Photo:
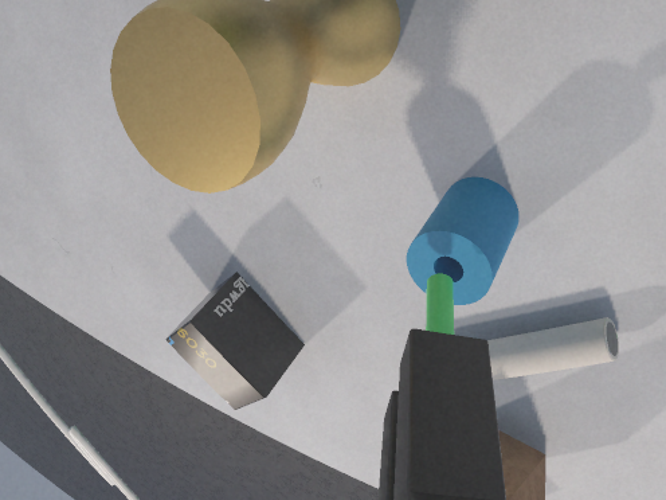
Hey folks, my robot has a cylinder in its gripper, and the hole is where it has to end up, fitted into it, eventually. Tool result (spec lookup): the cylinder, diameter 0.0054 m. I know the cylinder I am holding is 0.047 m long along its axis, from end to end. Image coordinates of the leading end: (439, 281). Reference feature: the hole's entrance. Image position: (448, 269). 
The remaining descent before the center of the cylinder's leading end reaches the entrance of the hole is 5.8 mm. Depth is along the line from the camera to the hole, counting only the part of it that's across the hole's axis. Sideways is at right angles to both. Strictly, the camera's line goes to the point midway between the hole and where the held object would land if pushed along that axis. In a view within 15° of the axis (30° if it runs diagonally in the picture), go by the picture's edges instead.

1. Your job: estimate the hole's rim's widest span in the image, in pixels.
32
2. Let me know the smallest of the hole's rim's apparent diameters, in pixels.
24
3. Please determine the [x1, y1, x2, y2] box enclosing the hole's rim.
[433, 256, 463, 282]
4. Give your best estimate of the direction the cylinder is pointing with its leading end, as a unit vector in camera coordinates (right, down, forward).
[0.01, -0.70, 0.71]
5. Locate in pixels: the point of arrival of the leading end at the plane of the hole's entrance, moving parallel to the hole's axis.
(449, 265)
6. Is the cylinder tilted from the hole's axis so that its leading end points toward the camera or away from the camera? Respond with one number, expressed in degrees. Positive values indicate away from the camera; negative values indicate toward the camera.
-0.7
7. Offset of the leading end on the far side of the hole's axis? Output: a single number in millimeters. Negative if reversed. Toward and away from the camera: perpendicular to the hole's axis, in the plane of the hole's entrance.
-1
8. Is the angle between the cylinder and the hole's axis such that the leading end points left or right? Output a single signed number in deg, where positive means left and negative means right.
21.4
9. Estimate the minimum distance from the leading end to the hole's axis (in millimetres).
1
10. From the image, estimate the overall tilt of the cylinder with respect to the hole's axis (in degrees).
21.4
